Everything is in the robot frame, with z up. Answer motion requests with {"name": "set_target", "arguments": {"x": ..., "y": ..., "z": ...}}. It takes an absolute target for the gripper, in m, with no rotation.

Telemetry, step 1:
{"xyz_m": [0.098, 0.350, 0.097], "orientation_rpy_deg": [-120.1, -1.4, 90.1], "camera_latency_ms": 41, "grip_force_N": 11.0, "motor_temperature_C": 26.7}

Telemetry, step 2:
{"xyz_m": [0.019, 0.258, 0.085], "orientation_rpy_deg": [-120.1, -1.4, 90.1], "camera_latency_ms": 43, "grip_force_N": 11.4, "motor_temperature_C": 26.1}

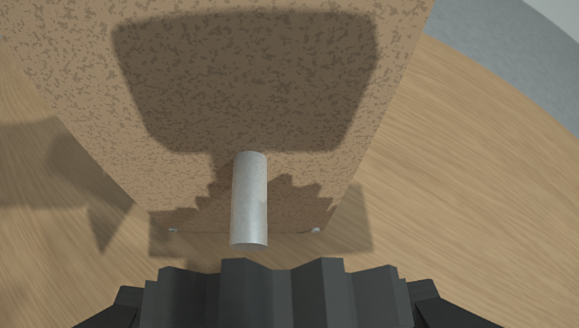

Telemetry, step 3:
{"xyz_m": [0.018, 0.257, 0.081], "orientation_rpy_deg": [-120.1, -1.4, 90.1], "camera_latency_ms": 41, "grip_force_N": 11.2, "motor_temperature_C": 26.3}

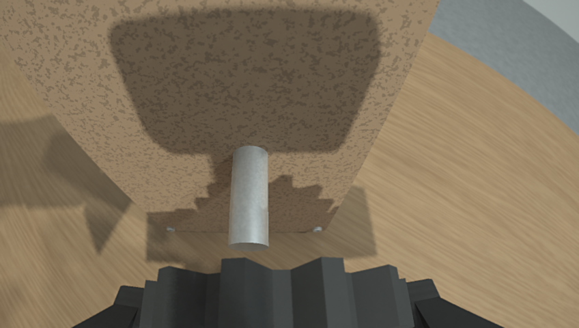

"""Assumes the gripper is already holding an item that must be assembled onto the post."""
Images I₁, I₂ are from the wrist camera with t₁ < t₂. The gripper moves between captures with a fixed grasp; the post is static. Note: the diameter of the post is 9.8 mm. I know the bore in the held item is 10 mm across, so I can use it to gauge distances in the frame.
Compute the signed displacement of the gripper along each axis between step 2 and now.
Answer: [-0.001, -0.001, -0.004]
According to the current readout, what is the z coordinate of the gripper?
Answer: 0.081
